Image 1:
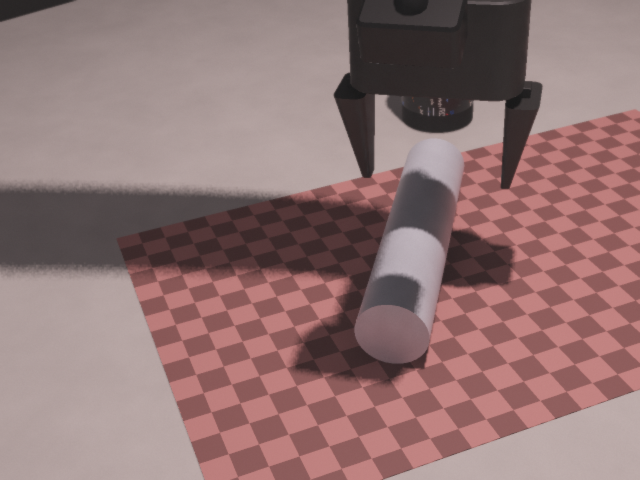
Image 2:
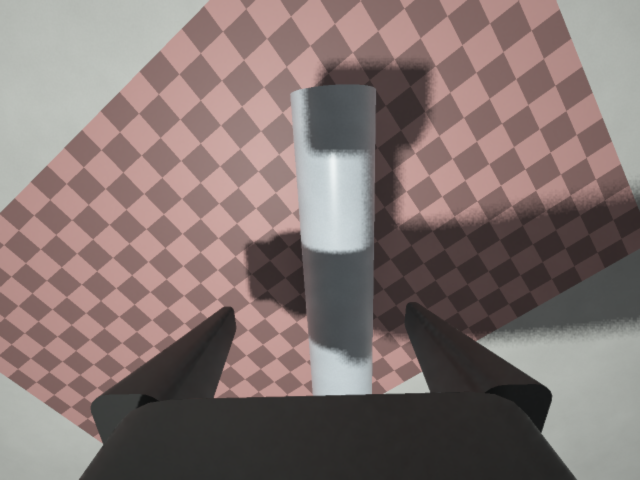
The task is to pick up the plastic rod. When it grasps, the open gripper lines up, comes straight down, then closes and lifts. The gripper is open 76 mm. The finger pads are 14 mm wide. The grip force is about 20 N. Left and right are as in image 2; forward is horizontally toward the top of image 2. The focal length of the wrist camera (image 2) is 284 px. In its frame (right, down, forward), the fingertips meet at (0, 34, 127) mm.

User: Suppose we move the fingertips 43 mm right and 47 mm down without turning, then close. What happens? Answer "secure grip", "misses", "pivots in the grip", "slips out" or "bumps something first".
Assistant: bumps something first

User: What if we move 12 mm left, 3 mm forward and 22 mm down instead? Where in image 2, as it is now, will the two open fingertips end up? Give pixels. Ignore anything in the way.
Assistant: (223, 288) and (370, 284)
